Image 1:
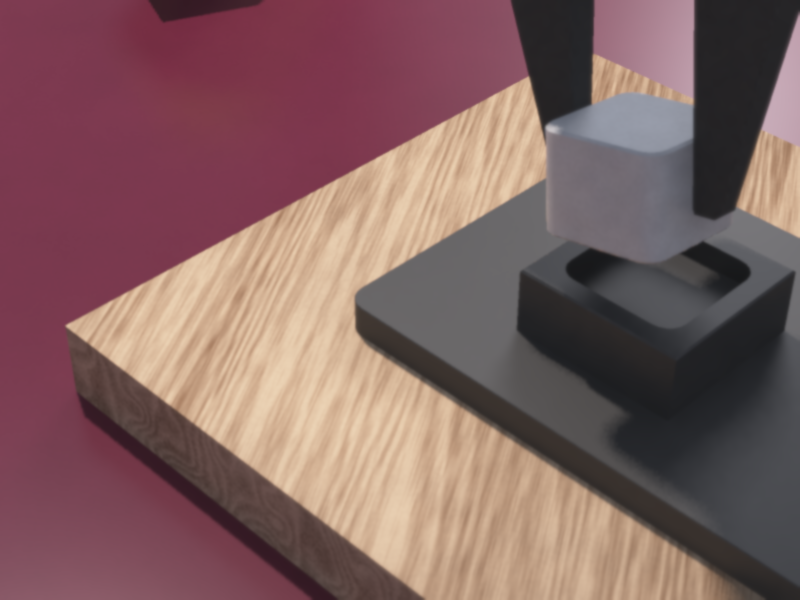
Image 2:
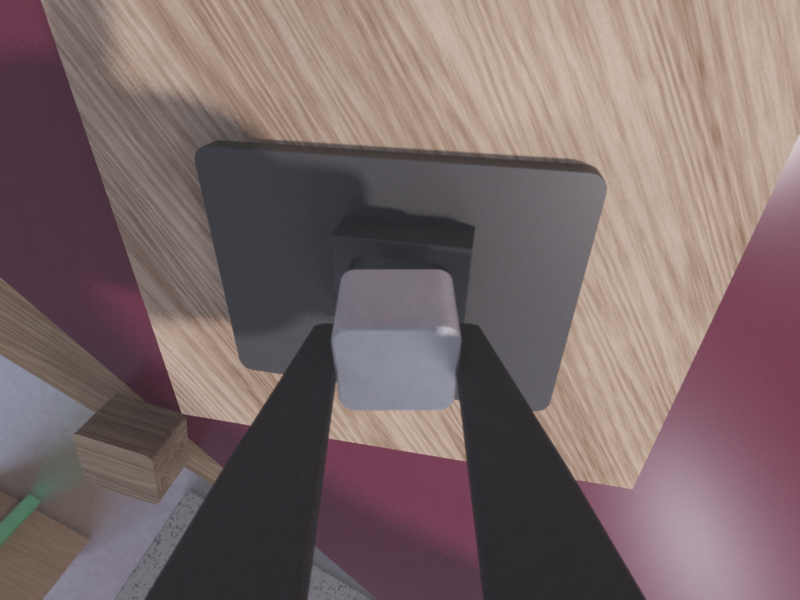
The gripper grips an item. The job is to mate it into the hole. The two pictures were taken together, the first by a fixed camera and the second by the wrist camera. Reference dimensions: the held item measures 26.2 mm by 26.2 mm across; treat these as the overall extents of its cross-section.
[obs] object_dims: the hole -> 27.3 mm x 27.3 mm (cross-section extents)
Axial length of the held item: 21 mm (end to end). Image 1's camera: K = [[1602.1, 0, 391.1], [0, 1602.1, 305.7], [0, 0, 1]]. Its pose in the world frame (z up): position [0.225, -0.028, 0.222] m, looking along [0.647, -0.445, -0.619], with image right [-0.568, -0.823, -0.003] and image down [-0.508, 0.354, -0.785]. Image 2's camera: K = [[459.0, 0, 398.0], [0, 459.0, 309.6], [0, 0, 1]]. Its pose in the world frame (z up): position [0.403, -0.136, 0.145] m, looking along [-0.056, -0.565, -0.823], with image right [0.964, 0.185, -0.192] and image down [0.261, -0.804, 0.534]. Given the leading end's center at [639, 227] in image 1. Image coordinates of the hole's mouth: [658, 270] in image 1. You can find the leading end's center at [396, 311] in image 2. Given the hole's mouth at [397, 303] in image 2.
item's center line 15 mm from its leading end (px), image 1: [640, 150]
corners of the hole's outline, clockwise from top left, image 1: [555, 269], [645, 211], [760, 270], [671, 334]
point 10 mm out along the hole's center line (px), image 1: [663, 226]
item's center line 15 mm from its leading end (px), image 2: [396, 355]
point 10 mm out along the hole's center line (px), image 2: [390, 324]
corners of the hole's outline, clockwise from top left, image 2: [347, 253], [451, 264], [444, 349], [351, 337]
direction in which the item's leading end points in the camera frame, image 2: [0.00, -0.64, 0.77]
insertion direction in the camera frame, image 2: [0.19, -0.53, 0.82]
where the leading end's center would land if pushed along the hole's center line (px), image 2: [405, 288]
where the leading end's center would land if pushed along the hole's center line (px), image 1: [633, 277]
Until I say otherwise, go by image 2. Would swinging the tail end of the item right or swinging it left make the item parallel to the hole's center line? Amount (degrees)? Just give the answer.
13 degrees left
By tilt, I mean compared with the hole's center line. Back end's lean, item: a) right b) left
a
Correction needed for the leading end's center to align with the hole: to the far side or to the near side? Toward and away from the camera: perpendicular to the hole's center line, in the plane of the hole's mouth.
far side
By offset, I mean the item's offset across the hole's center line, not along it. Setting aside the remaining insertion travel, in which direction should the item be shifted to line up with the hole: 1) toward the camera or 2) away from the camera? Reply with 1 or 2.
2
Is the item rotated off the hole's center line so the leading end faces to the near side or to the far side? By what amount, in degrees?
4 degrees to the near side
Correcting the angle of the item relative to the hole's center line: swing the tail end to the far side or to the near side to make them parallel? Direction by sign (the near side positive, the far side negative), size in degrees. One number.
4
